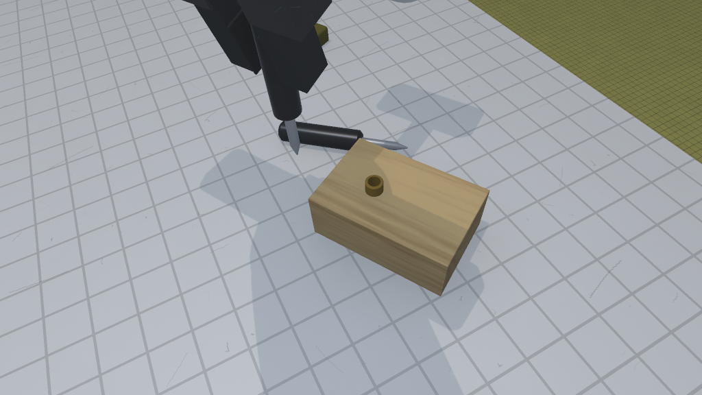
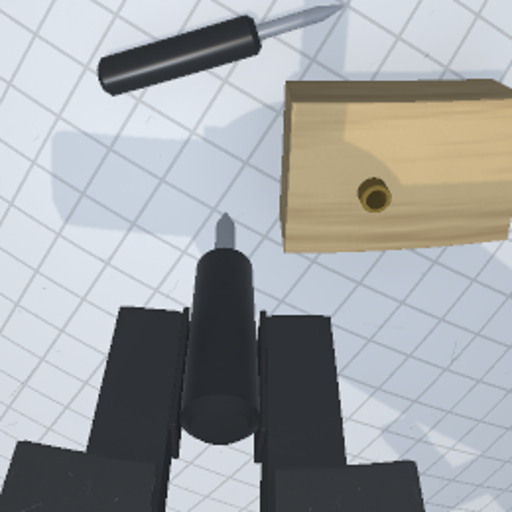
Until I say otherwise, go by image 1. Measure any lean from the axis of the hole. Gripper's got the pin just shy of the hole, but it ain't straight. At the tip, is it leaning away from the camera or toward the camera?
Away

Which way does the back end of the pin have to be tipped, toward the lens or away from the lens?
Away from the lens

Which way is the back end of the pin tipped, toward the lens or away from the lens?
Toward the lens

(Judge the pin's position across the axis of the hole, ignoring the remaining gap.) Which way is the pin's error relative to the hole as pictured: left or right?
Left

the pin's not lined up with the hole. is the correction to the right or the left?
to the right

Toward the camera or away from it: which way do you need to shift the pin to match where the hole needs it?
Toward

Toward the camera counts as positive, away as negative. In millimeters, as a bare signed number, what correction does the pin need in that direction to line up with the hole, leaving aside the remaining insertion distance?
24.6
